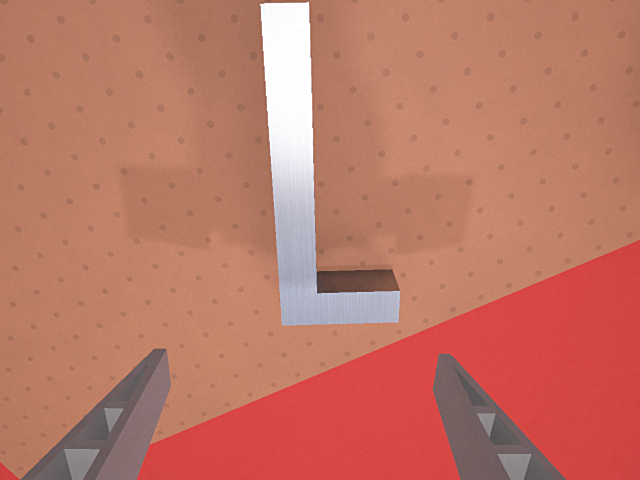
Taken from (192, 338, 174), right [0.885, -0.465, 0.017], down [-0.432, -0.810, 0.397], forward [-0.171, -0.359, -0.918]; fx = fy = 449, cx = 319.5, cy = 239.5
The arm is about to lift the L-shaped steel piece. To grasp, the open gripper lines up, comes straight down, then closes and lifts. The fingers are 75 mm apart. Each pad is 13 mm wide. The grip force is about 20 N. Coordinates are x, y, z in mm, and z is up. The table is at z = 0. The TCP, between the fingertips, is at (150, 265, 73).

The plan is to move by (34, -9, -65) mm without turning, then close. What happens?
A finger hits the L-shaped steel piece on the way in.
